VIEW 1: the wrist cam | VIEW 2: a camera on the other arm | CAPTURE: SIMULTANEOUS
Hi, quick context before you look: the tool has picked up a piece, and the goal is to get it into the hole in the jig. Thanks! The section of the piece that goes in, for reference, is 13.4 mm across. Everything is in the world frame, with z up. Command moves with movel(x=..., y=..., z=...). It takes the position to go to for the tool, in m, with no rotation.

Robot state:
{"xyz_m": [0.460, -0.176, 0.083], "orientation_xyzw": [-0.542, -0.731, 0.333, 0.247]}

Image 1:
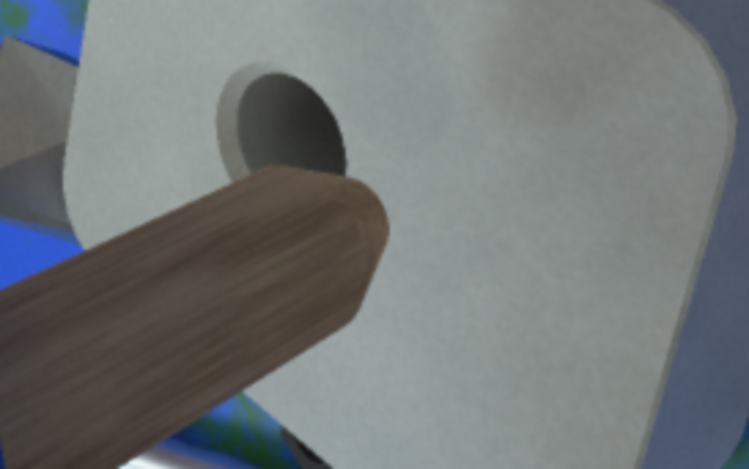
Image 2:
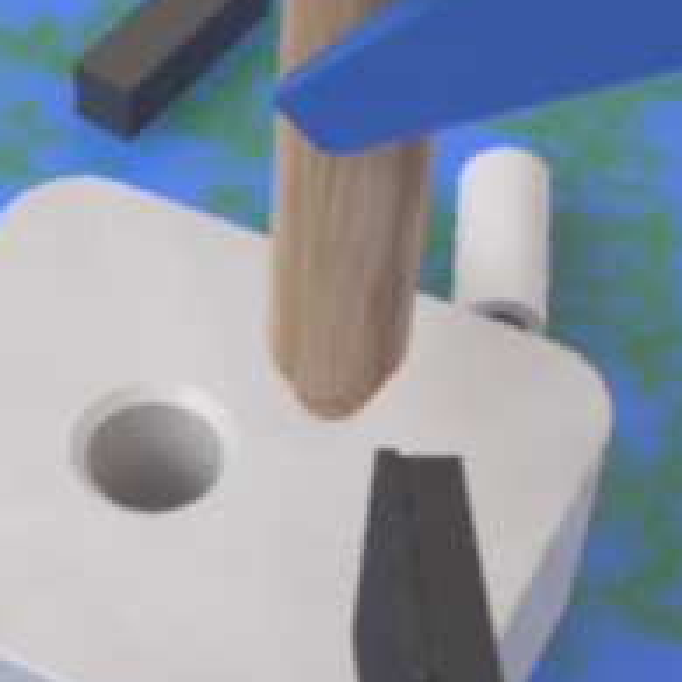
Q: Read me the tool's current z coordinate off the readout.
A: 0.083 m
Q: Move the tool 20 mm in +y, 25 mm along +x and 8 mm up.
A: movel(x=0.485, y=-0.156, z=0.091)
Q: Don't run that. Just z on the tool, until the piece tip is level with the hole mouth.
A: movel(x=0.460, y=-0.176, z=0.072)
